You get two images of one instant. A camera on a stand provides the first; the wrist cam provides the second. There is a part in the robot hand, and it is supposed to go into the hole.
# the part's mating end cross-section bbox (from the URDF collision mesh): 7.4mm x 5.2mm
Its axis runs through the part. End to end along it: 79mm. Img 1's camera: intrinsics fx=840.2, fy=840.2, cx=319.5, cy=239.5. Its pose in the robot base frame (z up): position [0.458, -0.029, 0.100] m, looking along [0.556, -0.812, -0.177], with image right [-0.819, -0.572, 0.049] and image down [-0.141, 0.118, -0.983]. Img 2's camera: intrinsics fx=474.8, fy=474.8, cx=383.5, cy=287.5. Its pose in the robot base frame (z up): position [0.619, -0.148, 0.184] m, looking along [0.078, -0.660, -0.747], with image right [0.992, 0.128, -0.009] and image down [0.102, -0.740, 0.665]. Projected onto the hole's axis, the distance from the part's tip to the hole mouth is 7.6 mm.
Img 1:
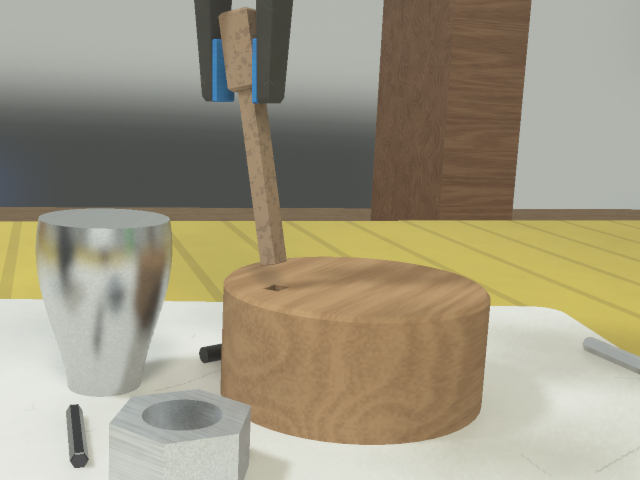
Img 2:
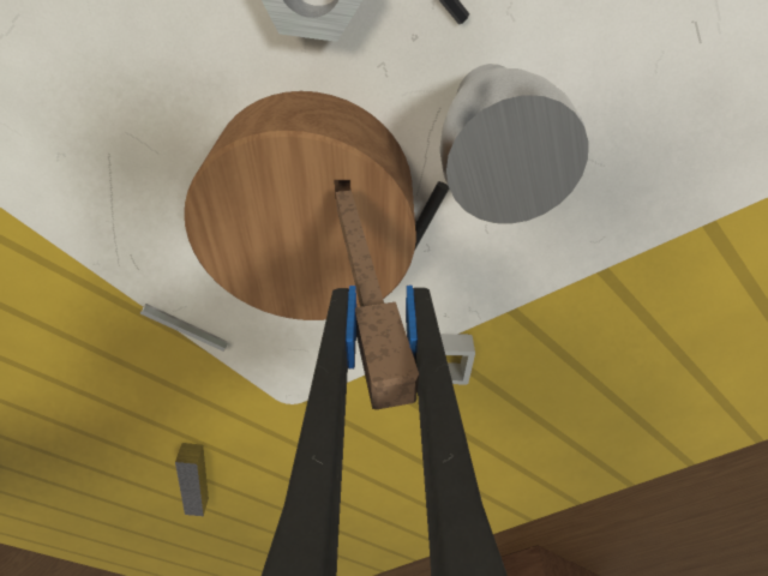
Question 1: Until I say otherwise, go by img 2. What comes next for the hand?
Swing the part's rear end 12° left, pivoting on its tip. Shift the part 0.9 mm left and 0.6 mm away from the camera. Then push it straight in.
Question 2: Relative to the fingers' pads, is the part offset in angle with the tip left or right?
Left
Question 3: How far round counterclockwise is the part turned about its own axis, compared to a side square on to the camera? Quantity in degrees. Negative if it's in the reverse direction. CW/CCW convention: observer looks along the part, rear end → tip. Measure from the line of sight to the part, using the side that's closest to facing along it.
-9
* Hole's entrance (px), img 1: (276, 287)
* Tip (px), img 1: (273, 263)
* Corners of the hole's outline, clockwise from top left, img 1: (262, 288), (275, 284), (290, 286), (278, 291)
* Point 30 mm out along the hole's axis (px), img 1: (280, 192)
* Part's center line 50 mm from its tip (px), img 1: (253, 104)
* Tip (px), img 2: (344, 200)
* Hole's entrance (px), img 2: (342, 189)
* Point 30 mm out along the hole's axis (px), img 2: (335, 240)
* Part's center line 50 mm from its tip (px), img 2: (371, 304)
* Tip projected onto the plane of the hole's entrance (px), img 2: (345, 188)
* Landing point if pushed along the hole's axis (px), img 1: (273, 287)
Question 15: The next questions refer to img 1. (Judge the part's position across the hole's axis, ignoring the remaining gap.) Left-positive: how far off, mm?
1.1 mm
